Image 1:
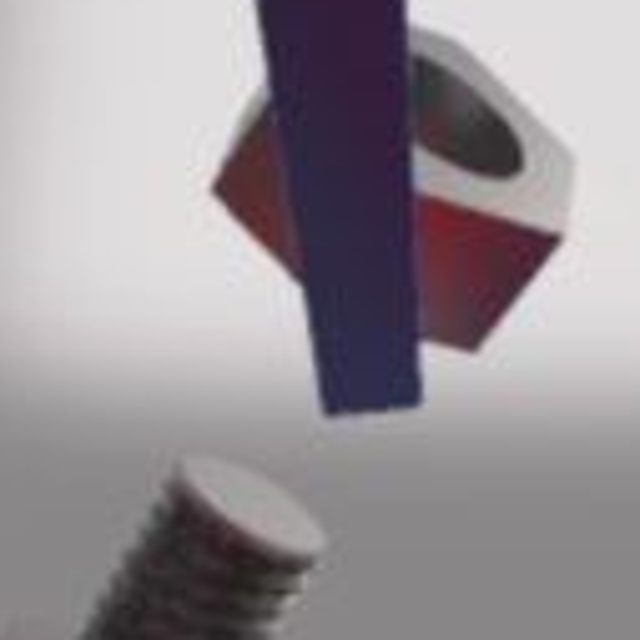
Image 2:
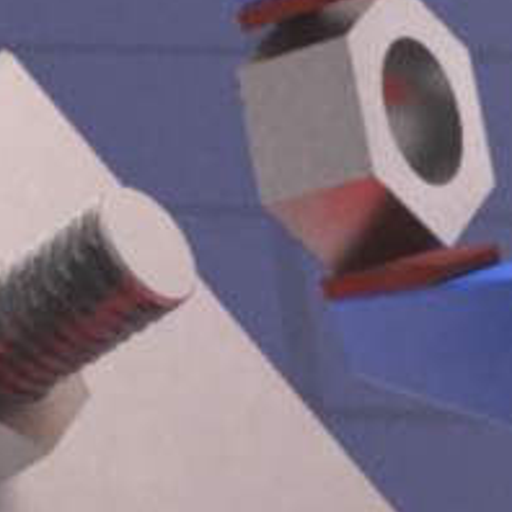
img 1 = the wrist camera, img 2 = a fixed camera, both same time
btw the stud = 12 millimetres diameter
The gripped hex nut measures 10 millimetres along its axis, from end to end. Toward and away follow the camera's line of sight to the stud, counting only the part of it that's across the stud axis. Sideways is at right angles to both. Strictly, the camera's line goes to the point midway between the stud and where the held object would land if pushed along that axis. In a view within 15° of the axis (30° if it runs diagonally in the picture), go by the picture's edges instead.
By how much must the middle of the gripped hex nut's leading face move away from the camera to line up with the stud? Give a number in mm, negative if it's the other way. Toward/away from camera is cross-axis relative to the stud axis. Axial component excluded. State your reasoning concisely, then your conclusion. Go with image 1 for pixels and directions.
Image 1: leading end at [354, 235], stud at [254, 503]
Image 2: leading end at [310, 144], stud at [150, 243]
Let g be the gap along the axis, d the offset away from image 1's camera, and s the offset to the right in image 1
s ≈ -3.4 mm
In image 1 it looks 17.7 mm out along the axis: 0.95 g + 0.32 d = 17.7
In image 2 it looks 0.5 mm across the axis (down is positive): -0.89 d + 0.46 s = 0.5
Solving: g = 19.4 mm, d = -2.3 mm
Final answer: 2.3
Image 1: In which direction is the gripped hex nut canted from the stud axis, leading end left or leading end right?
Left
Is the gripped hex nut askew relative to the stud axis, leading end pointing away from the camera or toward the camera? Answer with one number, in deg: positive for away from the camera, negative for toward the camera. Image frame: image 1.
15
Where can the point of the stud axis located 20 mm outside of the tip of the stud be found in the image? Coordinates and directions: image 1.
[407, 250]
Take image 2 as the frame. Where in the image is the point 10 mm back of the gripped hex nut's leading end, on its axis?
[420, 111]
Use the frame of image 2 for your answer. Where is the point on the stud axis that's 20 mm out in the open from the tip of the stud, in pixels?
[330, 123]
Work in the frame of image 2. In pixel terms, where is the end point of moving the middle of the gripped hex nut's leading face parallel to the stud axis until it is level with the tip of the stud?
[134, 261]
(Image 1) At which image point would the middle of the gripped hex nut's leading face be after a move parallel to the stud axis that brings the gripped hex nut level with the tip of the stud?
[204, 486]
